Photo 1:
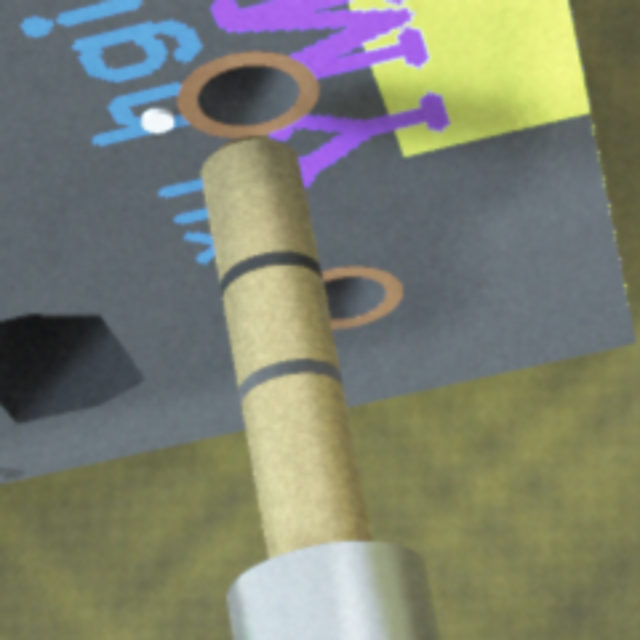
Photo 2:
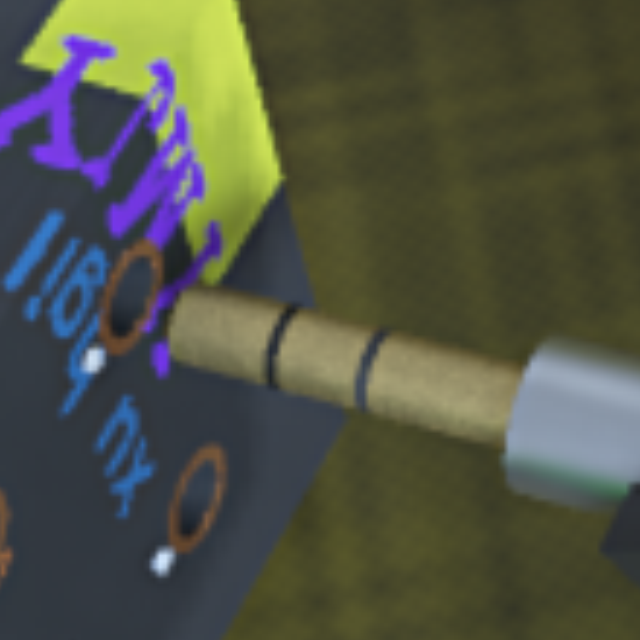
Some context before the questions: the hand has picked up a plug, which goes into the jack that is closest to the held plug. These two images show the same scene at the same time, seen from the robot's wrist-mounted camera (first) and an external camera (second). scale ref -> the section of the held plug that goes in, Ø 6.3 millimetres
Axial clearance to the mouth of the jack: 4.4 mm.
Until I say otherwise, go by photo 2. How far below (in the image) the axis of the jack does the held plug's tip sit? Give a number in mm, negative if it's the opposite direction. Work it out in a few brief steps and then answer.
Tip at (177, 317), jack at (131, 296)
Gap along the axis ≈ 4.4 mm
Pushed straight in, it lands at (127, 302)
Its miss has a component of 6.7 px toward the bottom of the picture
Scale that way ≈ 13.28 px/mm
Offset = 6.7 / 13.28 = 0.5 mm
So: 0.5
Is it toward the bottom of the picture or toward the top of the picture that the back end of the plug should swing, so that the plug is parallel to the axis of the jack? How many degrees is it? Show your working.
Tip at (177, 317)
30 mm back along its center line: (537, 412)
If it were straight, that would be at (531, 424)
The difference has a component of 12.7 px toward the top of the picture
At about 13.68 px/mm, that's 12.7 / 13.68 = 0.9 mm
Its back end leans asin(0.9 / 30) = 2° that way, so its tip points toward the bottom of the picture
So: 2° down
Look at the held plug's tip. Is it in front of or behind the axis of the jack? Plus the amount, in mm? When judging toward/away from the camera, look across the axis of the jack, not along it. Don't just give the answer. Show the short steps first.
Photo 2: tip at (177, 317), jack at (131, 296)
Photo 1: tip at (248, 156), jack at (248, 95)
Let g be the gap along the axis, d the offset away from photo 2's camera, and s the offset downward in photo 2
s ≈ 0.5 mm
In photo 2 it looks 3.8 mm out along the axis: 0.9 g + 0.43 d = 3.8
In photo 1 it looks -0.5 mm across the axis (right is positive): 0.65 d - 0.76 s = -0.5
Solving: g = 4.3 mm, d = -0.2 mm
So: 0.2 mm in front
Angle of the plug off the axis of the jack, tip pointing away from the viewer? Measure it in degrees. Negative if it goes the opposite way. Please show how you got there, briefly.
If it were straight, the plug would be seen about 66° from end-on
It's seen about 67° from end-on
Its back end leans 67 - 66 = 1° away from the viewer, so its tip points toward the viewer
So: -1
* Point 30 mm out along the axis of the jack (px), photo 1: (309, 519)
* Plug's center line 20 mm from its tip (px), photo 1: (299, 435)
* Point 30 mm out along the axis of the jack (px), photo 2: (482, 402)
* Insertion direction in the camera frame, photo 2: [-0.94, -0.22, 0.26]
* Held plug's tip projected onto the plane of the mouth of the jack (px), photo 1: (240, 98)
